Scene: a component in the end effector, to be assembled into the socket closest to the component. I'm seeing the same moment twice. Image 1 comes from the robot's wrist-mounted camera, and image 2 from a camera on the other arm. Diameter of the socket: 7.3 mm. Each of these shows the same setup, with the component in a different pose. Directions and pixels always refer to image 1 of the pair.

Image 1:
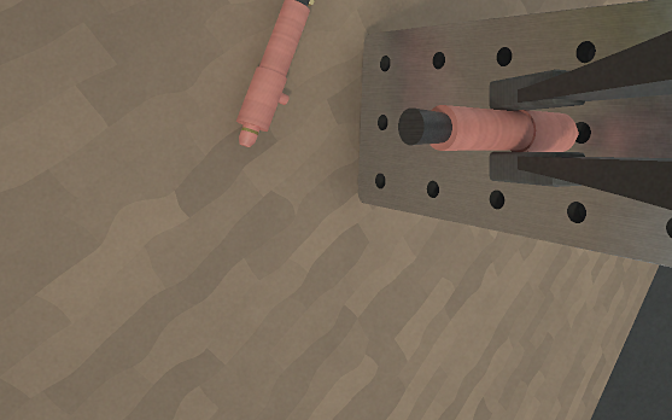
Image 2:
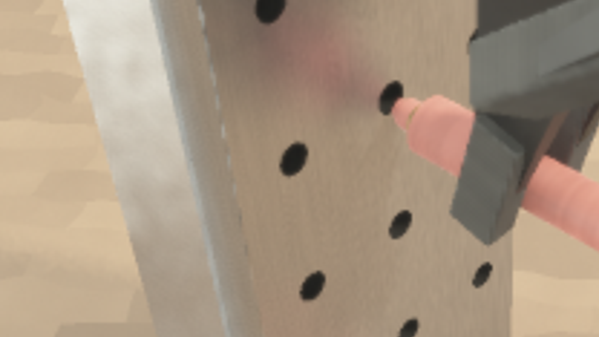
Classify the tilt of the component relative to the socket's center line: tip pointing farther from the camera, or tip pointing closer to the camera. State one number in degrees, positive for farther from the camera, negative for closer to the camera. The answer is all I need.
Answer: 0.0

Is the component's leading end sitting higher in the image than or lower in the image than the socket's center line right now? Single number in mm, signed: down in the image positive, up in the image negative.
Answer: 0

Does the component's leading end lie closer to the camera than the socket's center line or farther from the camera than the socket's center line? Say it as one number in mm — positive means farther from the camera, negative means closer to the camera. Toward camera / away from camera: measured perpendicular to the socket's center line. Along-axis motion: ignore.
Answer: 2

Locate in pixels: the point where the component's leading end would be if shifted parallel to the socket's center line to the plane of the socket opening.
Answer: x=575, y=133

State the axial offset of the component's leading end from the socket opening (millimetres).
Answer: 2 mm

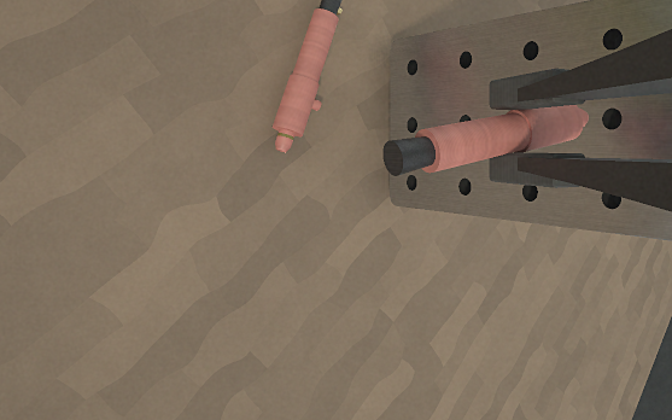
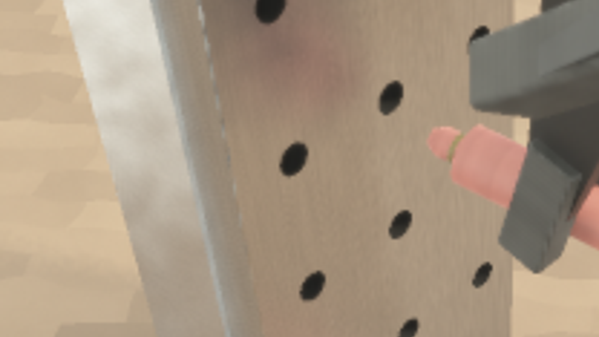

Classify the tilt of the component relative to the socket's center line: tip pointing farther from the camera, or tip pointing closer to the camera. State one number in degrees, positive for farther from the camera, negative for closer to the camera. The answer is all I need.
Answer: -6.0

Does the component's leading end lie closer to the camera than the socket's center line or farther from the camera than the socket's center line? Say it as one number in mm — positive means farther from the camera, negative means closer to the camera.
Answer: 4

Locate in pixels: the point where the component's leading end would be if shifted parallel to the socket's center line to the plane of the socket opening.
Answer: x=601, y=118

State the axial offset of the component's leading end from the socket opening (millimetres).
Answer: 12 mm

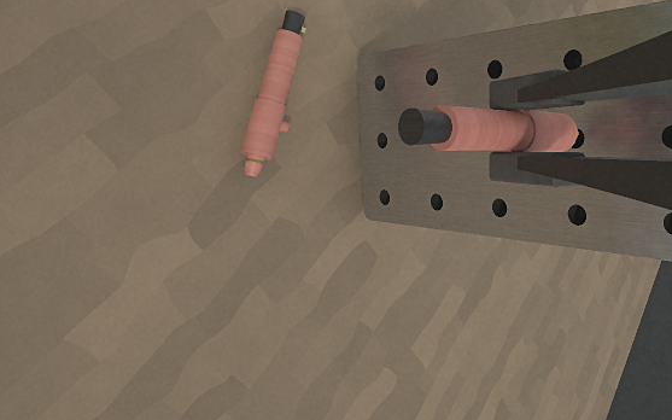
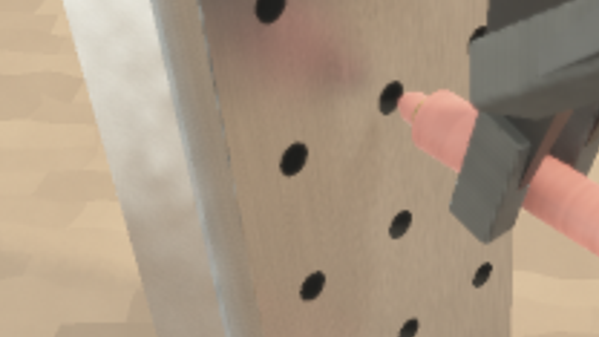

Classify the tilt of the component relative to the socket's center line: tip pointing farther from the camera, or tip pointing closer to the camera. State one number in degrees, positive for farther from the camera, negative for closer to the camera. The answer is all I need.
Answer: -0.1

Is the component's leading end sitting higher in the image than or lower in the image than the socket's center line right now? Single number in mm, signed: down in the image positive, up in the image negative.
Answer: -2

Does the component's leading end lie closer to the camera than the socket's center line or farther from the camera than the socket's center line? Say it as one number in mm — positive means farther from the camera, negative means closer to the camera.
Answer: -3

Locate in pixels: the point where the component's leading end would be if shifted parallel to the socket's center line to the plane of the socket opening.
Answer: x=582, y=132

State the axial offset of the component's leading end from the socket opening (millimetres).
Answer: 6 mm

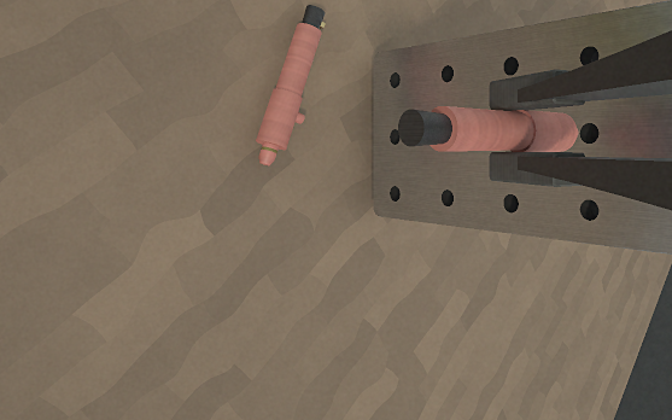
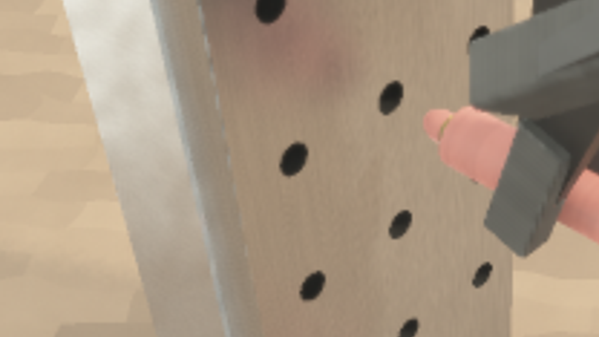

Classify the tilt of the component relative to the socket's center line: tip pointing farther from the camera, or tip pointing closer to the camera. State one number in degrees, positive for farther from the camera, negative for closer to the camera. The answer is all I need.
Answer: 0.0

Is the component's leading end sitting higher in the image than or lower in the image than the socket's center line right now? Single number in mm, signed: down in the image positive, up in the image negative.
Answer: 0

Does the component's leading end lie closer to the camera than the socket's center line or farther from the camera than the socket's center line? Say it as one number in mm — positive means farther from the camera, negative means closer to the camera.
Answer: 0

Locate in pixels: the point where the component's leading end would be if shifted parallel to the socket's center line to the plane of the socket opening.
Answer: x=588, y=133

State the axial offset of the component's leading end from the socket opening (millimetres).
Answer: 11 mm

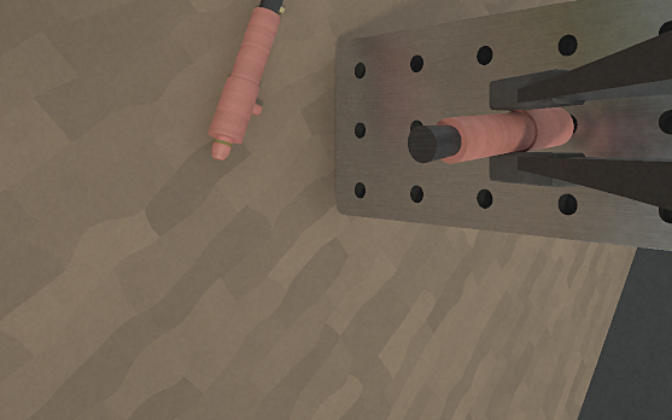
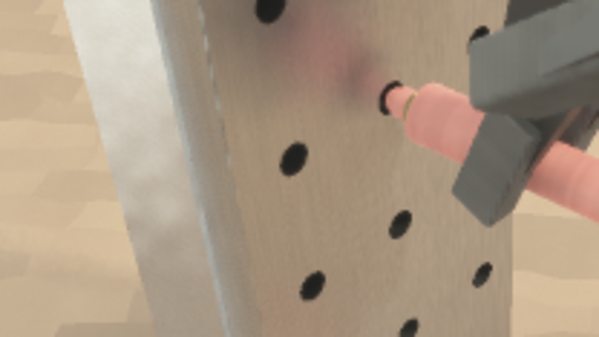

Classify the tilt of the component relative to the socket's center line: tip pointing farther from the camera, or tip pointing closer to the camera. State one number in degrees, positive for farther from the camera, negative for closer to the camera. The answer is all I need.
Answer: -0.1

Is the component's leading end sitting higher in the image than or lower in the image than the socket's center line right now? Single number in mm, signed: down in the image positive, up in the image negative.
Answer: 0

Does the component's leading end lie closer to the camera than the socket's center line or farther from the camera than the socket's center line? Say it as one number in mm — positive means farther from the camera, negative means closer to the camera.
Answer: 0

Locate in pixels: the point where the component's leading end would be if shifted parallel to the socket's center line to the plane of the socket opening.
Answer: x=568, y=124

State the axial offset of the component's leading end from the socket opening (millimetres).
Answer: 0 mm
